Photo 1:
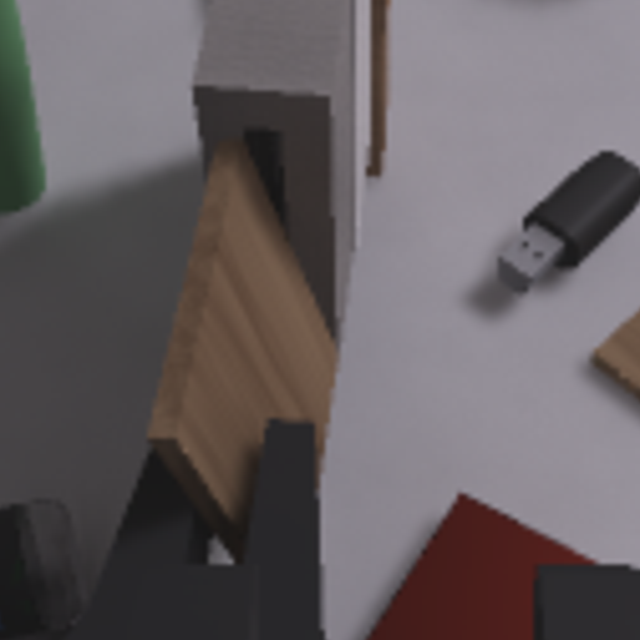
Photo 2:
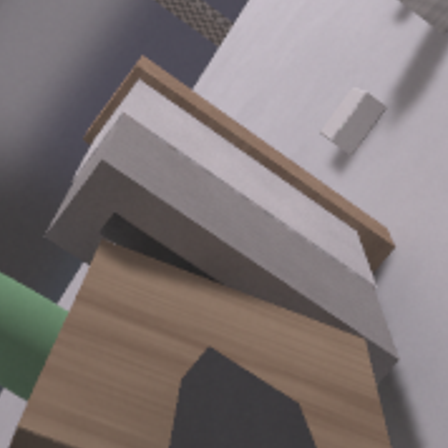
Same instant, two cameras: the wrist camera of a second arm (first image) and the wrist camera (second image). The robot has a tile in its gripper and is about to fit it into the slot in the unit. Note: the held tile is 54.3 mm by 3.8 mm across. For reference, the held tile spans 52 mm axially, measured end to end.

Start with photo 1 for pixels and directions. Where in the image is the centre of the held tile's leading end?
(284, 257)

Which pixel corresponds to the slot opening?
(272, 248)

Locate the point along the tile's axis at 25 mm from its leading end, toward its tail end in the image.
(260, 383)

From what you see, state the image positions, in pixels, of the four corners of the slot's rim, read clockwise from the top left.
(243, 127), (280, 130), (296, 345), (266, 342)

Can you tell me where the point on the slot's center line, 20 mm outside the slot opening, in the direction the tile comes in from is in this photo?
(255, 349)

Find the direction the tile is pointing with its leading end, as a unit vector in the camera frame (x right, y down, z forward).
[0.10, -0.83, 0.55]

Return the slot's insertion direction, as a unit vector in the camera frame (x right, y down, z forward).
[0.08, -0.85, 0.53]

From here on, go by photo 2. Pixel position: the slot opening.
(224, 300)

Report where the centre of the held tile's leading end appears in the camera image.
(231, 297)

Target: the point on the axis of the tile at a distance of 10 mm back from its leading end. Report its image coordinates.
(229, 326)

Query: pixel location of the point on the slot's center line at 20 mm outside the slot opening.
(223, 363)

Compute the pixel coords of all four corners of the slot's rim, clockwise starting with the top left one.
(114, 211), (345, 365), (328, 384), (98, 233)

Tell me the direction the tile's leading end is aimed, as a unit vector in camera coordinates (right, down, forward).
[0.04, -0.25, 0.97]

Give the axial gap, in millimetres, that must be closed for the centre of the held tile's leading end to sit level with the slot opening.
2 mm

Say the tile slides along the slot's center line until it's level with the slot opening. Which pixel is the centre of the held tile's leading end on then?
(231, 292)

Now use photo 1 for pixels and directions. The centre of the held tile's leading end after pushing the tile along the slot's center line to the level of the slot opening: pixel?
(285, 249)

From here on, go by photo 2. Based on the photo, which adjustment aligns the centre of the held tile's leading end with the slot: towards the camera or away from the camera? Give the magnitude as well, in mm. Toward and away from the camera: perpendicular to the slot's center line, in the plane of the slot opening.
2 mm away

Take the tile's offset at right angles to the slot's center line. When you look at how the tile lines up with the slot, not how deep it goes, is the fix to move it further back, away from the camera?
Yes

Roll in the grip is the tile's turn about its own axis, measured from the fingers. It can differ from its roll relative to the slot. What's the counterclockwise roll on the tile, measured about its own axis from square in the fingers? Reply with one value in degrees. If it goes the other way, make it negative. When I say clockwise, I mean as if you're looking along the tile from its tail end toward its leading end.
14

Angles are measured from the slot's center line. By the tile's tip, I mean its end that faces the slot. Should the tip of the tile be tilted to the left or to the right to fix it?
The tip should be tilted to the left.

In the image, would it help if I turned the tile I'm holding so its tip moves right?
No

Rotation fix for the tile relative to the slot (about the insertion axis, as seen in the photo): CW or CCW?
CW

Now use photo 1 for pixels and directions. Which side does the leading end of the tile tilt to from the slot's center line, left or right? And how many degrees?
1° right
